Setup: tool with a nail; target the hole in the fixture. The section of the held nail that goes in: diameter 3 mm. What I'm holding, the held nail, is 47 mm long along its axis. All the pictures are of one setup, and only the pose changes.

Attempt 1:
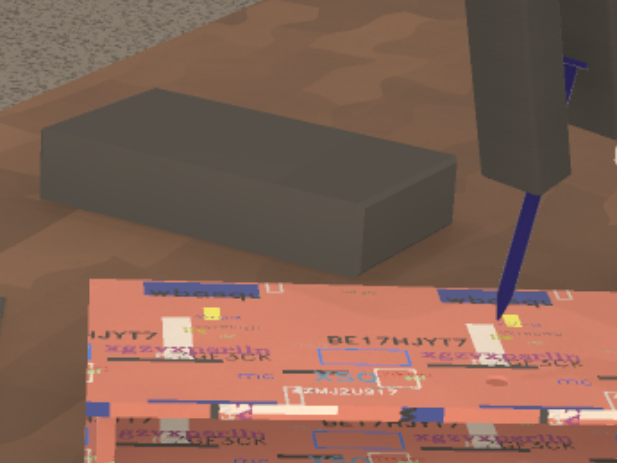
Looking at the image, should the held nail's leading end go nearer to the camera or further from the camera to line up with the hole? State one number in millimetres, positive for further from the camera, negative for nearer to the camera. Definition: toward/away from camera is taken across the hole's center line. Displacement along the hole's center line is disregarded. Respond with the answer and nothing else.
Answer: -1.2
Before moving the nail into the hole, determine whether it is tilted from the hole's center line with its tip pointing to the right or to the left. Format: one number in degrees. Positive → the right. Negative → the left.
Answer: -11
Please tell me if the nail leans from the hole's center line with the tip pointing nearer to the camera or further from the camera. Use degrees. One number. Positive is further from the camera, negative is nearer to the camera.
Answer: -17
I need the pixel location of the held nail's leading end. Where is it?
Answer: (497, 320)
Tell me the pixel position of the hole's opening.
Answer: (497, 380)
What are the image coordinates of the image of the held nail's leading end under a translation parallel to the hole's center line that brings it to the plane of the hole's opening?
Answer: (492, 377)

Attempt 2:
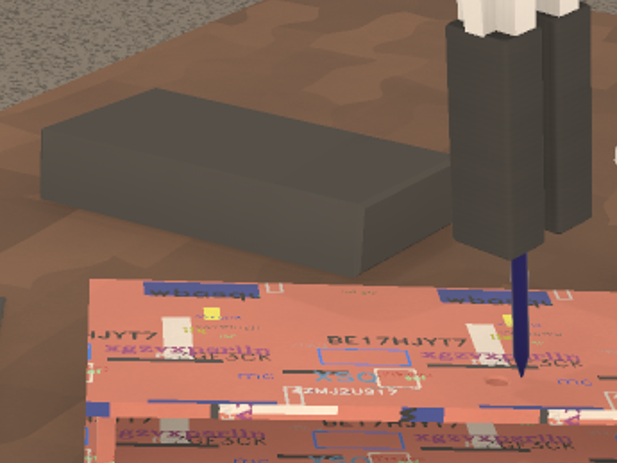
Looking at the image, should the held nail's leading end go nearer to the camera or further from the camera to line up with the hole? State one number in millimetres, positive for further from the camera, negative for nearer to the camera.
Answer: -1.2
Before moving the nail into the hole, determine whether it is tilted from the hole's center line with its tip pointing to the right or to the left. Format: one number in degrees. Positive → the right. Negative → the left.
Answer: 6
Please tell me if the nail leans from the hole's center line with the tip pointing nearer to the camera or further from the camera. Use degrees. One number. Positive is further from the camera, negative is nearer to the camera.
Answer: 7
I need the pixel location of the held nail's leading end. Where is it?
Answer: (521, 377)
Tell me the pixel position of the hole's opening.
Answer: (497, 380)
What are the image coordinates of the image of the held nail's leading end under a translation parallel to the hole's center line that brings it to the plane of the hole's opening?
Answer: (521, 380)

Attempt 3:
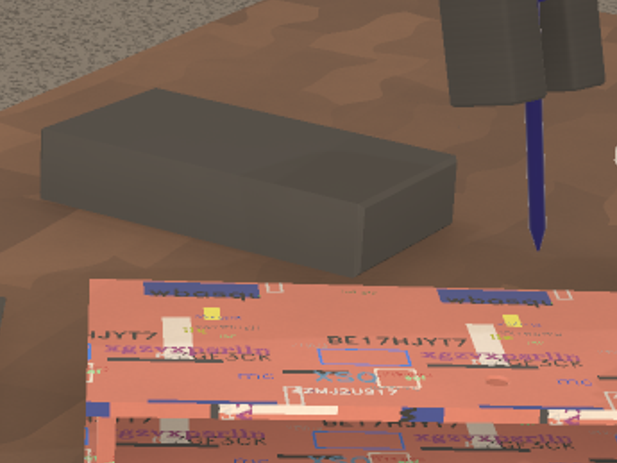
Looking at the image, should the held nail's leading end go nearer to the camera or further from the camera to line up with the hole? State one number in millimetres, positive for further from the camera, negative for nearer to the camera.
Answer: 3.9
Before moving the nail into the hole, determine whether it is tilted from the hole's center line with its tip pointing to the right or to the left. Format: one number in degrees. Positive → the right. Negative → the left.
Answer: 6
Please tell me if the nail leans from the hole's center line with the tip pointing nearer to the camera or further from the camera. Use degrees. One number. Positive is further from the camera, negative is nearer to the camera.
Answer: 8
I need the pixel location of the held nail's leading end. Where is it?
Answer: (538, 250)
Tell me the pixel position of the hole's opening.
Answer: (497, 380)
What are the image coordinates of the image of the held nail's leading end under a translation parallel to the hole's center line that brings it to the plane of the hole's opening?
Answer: (524, 391)

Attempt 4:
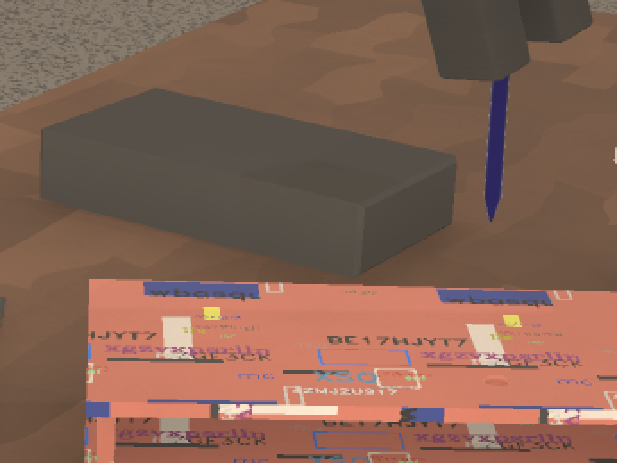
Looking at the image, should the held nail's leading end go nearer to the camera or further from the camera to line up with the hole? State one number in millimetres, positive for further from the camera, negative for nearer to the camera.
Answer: -1.0
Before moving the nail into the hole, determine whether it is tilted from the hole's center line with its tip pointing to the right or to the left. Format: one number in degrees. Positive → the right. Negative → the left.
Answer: 1
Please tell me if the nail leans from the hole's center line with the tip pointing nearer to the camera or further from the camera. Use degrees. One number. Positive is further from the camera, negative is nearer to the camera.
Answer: 0
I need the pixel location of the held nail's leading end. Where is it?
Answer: (490, 221)
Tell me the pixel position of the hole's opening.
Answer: (497, 380)
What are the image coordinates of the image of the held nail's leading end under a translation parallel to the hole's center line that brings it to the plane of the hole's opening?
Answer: (477, 376)

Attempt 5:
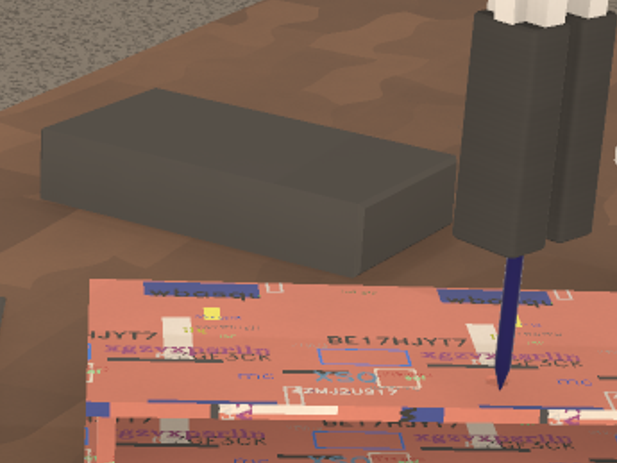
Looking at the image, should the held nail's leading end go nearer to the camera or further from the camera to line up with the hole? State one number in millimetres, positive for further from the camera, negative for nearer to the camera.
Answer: 4.4
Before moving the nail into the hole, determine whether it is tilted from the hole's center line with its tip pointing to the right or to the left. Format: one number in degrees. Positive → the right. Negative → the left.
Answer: -1
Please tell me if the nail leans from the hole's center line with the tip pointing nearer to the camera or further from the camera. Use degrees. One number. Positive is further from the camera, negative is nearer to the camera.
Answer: 2
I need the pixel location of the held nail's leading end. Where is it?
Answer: (499, 389)
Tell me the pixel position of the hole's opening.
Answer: (497, 380)
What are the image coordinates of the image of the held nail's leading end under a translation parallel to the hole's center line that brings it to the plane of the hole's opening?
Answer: (499, 390)

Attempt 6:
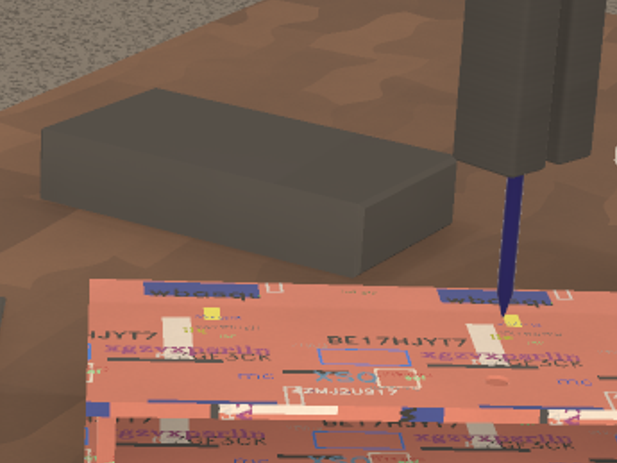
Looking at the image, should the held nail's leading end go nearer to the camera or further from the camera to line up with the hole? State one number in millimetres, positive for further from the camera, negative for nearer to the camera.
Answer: 0.0
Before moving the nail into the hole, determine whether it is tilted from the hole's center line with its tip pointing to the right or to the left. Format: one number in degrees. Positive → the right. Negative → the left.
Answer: 0
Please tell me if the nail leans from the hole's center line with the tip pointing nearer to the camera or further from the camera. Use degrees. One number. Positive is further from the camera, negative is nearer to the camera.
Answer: 0
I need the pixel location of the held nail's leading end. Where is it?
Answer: (502, 316)
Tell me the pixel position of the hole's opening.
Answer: (497, 380)
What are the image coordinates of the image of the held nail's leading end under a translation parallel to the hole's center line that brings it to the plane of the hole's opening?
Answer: (497, 380)

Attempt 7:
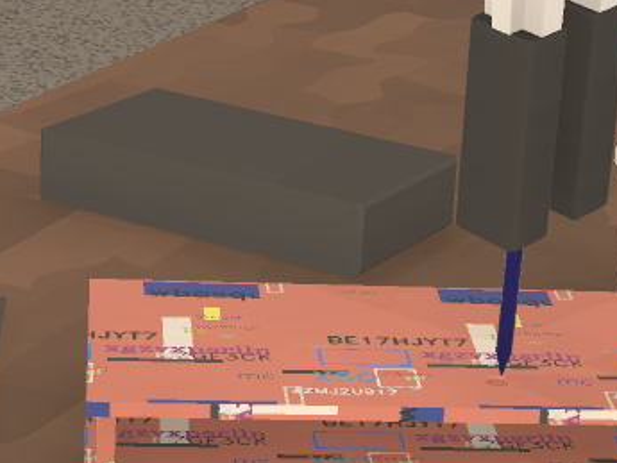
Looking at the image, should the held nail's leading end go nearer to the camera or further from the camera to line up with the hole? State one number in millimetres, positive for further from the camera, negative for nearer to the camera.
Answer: -1.5
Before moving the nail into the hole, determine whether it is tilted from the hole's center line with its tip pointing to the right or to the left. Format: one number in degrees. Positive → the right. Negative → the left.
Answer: -1
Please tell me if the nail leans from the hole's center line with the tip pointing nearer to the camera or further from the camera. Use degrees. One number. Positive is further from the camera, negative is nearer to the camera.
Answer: 0
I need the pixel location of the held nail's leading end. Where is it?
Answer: (501, 374)
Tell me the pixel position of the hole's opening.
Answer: (497, 380)
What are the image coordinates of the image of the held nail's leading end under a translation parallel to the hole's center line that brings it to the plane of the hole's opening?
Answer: (501, 377)

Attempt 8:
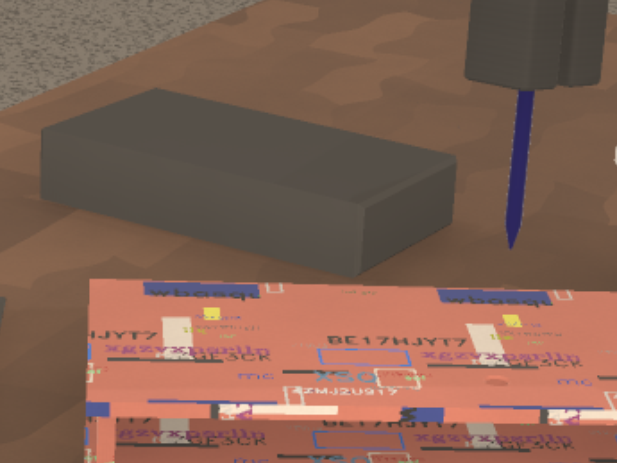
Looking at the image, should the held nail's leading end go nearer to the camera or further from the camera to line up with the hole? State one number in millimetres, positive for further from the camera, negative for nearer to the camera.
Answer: 0.2
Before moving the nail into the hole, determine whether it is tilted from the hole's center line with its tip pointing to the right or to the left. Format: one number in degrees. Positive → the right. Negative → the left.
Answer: 0
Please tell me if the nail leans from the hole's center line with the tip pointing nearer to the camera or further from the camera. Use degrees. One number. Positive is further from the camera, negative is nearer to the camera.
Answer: -7
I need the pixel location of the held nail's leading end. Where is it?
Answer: (510, 249)
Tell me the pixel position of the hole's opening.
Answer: (497, 380)
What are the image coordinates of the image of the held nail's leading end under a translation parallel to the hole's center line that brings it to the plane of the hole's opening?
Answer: (498, 381)
